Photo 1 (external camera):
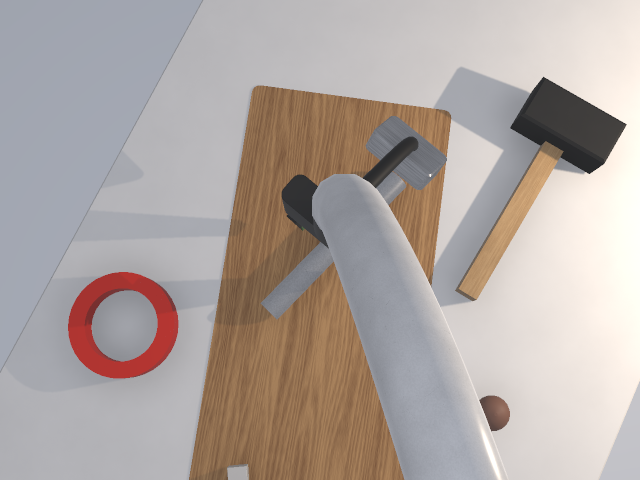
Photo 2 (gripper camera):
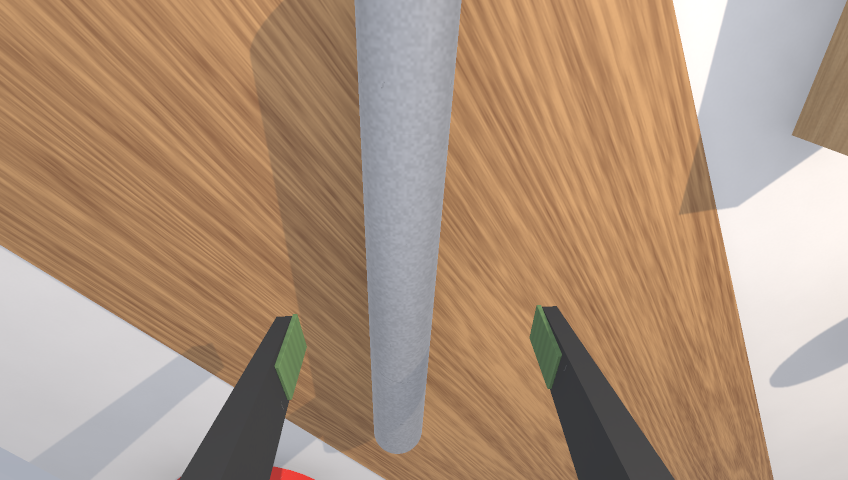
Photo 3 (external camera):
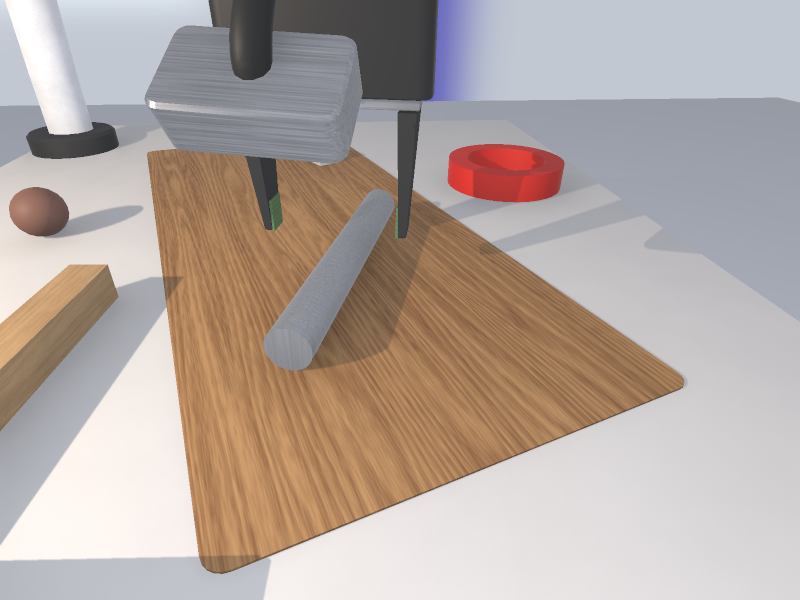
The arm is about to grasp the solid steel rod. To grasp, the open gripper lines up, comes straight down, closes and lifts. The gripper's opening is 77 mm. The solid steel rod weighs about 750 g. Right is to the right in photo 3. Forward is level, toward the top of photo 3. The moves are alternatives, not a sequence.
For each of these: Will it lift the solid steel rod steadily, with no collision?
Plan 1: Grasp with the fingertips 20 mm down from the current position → Yes
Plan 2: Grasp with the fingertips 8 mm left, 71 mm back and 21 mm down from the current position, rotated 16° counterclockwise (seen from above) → No
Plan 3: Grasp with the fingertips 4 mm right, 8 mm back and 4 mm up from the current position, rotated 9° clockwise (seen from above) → No
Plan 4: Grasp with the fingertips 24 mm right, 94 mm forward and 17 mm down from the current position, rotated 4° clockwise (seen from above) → No
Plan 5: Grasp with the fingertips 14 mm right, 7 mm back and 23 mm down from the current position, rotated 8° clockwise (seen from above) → Yes
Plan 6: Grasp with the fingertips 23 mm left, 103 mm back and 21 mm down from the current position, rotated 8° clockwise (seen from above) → No
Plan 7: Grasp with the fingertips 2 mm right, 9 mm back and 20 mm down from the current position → Yes
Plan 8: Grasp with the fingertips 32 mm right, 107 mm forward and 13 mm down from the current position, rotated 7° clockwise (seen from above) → No
